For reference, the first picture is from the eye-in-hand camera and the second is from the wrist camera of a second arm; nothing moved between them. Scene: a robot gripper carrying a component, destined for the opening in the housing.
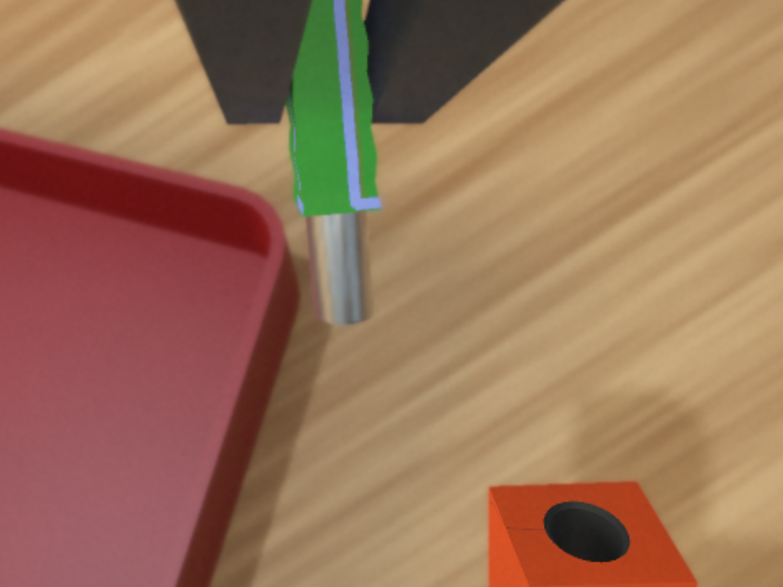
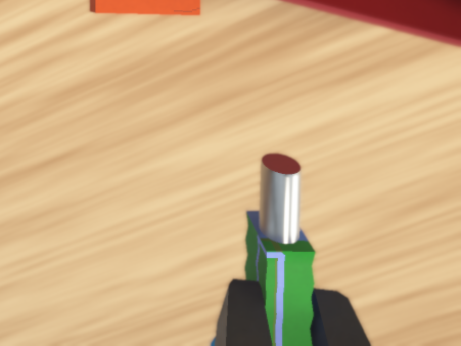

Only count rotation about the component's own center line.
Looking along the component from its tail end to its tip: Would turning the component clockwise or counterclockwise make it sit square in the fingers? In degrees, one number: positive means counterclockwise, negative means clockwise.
1
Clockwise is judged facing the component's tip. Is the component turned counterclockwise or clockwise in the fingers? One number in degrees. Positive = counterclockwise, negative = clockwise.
1
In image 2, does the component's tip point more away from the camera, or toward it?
Toward
